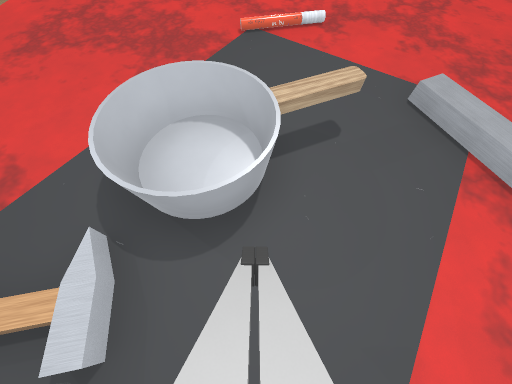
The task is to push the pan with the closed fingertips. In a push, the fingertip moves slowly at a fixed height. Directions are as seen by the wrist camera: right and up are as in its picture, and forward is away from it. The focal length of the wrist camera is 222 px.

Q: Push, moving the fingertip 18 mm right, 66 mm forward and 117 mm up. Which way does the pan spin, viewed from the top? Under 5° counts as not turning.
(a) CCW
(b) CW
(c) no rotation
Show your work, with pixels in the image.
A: The push goes from [255, 257] to [276, 102].
In the image, it goes mostly up.
The center of mass is at [203, 144]. Projected to the push's height, it's at [195, 118].
The push's line passes right of the center of mass.
Pushing up, right of the center of mass, turns it counterclockwise.
Answer: a
